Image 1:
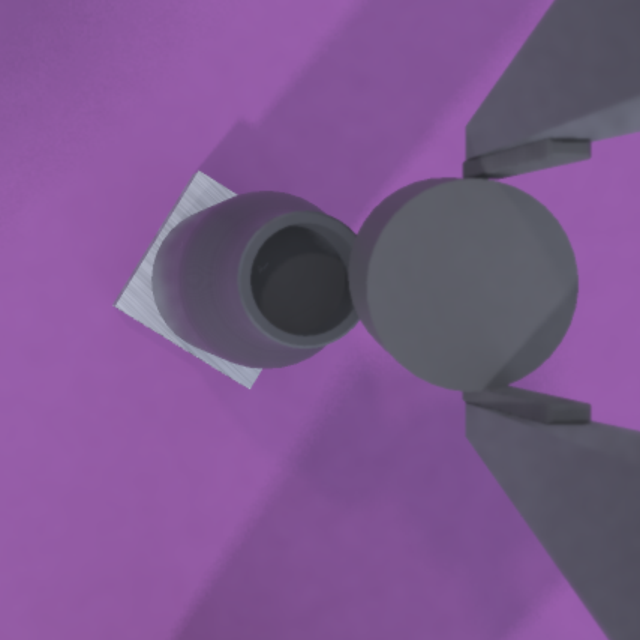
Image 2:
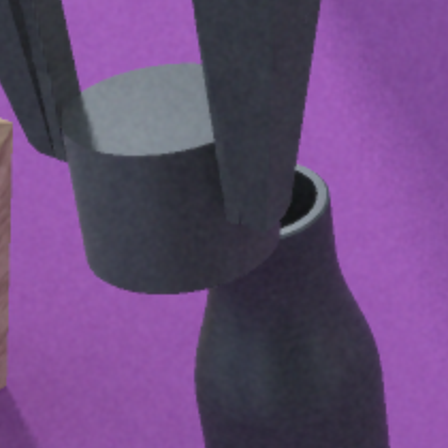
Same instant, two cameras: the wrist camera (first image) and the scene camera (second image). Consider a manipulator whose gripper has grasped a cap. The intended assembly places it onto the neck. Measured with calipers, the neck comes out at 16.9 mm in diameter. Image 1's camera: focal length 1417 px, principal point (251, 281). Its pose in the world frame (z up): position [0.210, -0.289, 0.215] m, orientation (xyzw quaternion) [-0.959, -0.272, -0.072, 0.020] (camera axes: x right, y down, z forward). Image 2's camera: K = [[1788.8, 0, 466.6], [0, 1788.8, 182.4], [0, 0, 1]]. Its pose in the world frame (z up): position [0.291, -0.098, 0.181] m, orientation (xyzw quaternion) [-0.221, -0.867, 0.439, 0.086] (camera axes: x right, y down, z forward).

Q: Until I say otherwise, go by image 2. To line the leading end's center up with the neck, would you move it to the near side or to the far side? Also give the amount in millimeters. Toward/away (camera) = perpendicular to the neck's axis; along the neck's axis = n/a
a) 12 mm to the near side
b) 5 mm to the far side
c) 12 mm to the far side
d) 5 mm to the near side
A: c

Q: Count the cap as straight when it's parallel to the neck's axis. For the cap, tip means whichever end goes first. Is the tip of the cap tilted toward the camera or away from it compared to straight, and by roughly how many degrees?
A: Toward the camera, 8°

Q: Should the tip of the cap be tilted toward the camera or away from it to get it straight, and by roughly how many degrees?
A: Away from the camera, 8°

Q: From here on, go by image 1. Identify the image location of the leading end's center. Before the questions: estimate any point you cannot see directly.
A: (443, 273)

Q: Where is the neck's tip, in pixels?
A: (306, 279)

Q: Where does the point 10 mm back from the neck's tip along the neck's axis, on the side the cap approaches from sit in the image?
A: (322, 279)

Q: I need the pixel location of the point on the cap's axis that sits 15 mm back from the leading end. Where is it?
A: (467, 283)

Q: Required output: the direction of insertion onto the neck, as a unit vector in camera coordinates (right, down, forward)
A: [-0.15, 0.00, 0.99]

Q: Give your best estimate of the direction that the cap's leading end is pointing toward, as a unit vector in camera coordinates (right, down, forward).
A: [-0.04, -0.08, 1.00]

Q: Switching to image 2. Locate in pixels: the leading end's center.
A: (184, 243)

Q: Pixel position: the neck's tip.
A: (262, 198)

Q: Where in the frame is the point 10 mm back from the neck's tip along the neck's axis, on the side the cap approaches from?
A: (253, 134)

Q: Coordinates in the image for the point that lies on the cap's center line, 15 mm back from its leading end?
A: (166, 131)

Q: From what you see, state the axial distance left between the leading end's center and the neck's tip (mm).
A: 4 mm

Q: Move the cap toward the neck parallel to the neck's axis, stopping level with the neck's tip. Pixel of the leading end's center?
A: (189, 271)

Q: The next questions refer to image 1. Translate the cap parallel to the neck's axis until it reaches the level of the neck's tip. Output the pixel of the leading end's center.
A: (433, 273)
